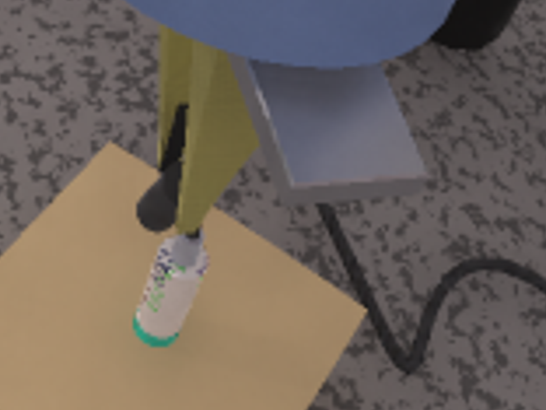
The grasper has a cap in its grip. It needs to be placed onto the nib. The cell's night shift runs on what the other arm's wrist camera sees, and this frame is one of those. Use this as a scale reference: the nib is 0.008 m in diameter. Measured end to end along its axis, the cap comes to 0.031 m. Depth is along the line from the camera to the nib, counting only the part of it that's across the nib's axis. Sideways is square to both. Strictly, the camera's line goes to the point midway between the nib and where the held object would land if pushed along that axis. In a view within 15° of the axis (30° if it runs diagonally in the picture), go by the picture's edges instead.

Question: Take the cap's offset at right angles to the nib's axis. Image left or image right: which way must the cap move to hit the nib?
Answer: Image right
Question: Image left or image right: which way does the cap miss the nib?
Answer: Image left
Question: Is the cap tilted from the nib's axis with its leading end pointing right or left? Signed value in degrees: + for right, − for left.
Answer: -9.1
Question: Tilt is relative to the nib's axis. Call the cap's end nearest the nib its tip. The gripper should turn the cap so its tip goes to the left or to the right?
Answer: So the tip goes to the right.
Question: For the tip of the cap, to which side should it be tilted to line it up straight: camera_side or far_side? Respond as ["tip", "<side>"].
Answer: ["tip", "camera_side"]
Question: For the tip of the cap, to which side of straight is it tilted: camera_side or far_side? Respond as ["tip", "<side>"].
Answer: ["tip", "far_side"]
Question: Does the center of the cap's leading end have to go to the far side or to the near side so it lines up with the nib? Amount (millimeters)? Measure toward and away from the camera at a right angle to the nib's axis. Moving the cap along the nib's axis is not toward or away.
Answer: 6 mm to the far side
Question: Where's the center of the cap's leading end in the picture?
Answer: [156, 211]
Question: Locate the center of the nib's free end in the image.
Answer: [197, 219]
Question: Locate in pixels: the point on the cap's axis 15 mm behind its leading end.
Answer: [169, 199]
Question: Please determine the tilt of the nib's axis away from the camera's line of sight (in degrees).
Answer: 38.7
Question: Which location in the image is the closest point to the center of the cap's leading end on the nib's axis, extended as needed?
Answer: [201, 210]
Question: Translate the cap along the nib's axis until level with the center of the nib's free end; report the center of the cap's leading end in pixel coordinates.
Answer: [153, 220]
